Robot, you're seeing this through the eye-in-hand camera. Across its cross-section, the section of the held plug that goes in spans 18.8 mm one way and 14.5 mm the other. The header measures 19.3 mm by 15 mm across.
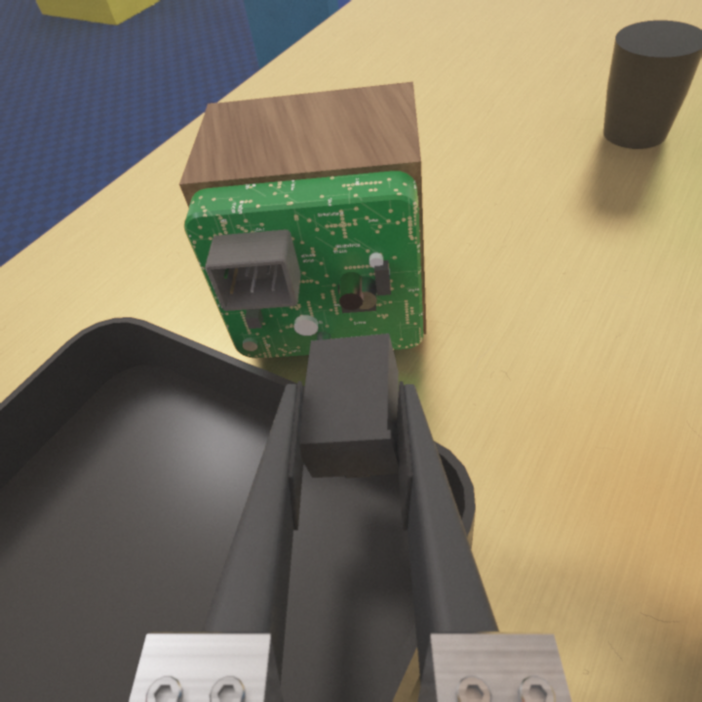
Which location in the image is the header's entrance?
(252, 287)

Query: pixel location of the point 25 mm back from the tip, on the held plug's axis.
(349, 444)

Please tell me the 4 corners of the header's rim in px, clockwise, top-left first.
(210, 269), (281, 264), (292, 303), (226, 308)

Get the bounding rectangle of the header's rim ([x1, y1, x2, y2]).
[210, 264, 292, 308]

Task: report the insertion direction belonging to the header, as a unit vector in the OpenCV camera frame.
[0.02, -0.77, 0.64]

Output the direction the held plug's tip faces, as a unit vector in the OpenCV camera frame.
[0.06, -0.77, 0.64]

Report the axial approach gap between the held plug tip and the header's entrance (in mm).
25 mm

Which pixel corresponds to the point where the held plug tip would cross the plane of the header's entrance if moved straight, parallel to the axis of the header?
(357, 285)

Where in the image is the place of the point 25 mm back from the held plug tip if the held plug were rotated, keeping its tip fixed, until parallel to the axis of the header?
(354, 444)

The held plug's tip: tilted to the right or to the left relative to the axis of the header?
right

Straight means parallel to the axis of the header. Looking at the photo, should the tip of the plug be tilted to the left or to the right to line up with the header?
To the left.

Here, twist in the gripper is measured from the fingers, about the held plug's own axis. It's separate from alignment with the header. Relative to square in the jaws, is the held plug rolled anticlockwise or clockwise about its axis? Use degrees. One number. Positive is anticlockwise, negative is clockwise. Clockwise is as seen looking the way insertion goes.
12

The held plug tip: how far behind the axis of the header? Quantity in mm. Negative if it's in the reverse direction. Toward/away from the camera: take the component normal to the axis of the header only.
-5

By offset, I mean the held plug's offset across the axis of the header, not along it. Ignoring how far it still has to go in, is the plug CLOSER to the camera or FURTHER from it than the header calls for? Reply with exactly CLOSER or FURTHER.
CLOSER

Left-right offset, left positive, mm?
-28 mm

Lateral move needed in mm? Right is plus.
-28 mm

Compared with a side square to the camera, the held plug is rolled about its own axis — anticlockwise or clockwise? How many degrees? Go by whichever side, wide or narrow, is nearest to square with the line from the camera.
anticlockwise, 14°

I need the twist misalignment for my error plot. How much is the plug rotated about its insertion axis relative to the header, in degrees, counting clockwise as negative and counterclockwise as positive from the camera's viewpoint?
5°

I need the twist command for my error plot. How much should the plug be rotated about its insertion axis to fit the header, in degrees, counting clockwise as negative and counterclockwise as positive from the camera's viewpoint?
-5°
